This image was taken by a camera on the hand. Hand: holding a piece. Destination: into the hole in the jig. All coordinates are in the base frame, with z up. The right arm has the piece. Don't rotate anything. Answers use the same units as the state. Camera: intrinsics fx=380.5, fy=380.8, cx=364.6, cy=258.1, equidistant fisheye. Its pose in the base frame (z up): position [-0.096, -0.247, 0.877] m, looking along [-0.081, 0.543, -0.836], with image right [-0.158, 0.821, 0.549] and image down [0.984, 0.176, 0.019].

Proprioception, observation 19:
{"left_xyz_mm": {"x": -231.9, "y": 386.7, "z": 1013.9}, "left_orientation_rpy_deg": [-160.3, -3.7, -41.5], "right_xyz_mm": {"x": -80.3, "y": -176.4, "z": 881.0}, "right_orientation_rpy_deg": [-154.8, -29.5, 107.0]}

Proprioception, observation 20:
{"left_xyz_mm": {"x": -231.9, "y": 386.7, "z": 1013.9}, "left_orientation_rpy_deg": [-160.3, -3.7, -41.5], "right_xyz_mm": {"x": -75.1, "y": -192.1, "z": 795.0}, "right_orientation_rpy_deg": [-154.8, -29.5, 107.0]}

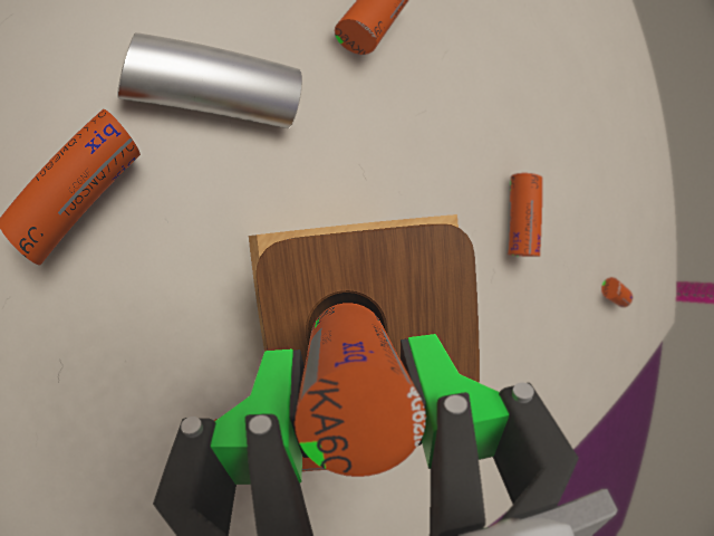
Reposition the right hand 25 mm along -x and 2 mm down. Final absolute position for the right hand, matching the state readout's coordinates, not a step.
{"x": -100.1, "y": -192.1, "z": 793.0}

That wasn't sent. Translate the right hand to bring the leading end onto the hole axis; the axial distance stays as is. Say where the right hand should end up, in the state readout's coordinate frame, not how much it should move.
{"x": -75.4, "y": -192.2, "z": 795.0}

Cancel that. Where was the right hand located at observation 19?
{"x": -80.3, "y": -176.4, "z": 881.0}
